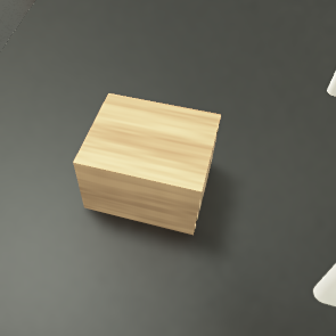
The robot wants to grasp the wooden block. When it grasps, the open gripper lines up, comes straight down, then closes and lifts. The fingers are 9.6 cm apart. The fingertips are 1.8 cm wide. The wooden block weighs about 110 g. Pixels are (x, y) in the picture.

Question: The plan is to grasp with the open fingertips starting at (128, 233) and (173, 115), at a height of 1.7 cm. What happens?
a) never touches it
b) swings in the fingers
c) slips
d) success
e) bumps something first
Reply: d
